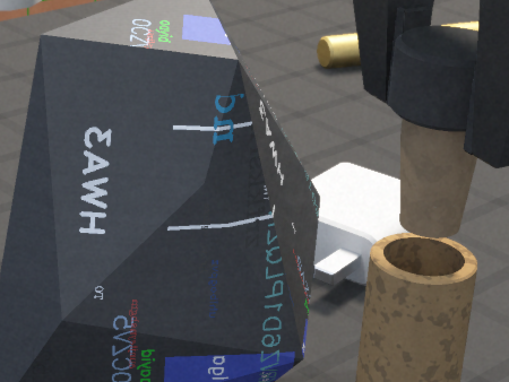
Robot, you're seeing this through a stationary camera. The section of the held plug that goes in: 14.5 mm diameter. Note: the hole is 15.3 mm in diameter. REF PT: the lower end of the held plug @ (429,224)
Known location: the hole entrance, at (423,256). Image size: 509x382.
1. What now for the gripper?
It's lined up and straight, so push it straight in.
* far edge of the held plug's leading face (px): (431,211)
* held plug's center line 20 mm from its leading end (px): (442,125)
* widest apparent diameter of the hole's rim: 82 px
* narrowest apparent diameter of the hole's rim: 37 px
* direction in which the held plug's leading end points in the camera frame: [-0.06, 0.92, 0.40]
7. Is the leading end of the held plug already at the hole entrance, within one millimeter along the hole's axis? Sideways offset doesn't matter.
no
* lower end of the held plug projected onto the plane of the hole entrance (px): (425,255)
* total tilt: 0 degrees
